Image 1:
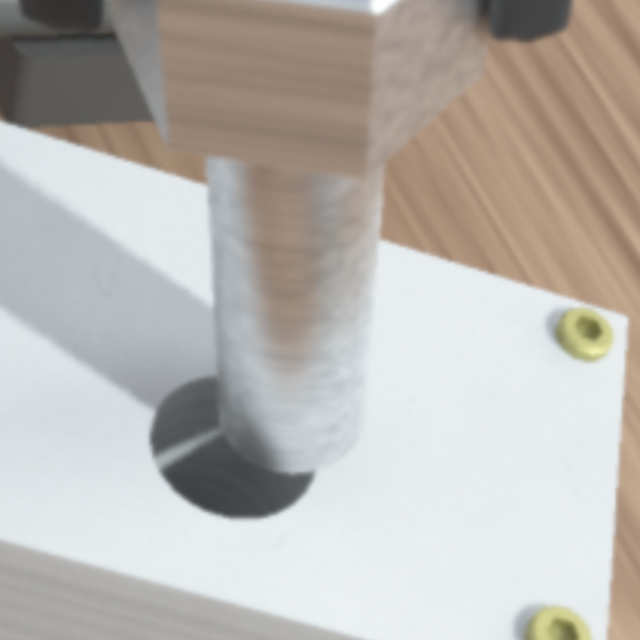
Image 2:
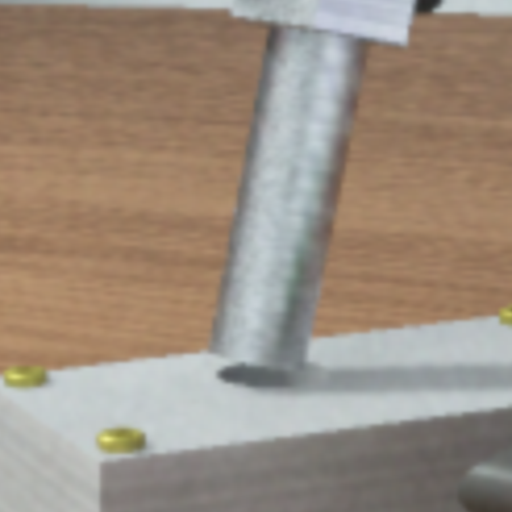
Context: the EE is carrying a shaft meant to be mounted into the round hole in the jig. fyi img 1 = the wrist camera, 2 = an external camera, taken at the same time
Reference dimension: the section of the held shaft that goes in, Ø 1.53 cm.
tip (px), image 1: (292, 411)
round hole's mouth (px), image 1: (234, 445)
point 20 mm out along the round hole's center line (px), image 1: (280, 332)
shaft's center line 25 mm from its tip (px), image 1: (294, 255)
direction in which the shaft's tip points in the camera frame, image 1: [-0.05, 0.56, 0.82]
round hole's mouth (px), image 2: (273, 373)
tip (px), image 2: (255, 359)
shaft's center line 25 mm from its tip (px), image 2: (287, 198)
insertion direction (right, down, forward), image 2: [0.05, 0.95, 0.30]
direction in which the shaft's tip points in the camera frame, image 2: [-0.16, 0.97, 0.20]
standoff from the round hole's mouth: 3.6 mm
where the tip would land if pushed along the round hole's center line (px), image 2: (256, 382)
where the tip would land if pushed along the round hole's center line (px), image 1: (284, 430)
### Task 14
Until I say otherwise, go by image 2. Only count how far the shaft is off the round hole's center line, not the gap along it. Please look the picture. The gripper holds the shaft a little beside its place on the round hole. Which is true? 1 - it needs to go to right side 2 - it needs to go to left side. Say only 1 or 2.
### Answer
1
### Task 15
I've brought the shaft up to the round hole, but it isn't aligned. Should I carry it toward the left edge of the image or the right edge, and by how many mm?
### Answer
The right edge, 2.7 mm
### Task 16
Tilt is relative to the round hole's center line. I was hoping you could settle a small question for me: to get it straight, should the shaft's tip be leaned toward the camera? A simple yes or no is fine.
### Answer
No
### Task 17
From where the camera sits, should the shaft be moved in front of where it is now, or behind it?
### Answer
behind
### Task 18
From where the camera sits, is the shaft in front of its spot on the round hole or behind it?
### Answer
in front
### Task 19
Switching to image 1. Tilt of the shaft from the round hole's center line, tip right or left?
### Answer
right
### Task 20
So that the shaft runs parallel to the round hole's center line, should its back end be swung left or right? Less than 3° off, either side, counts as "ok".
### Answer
right
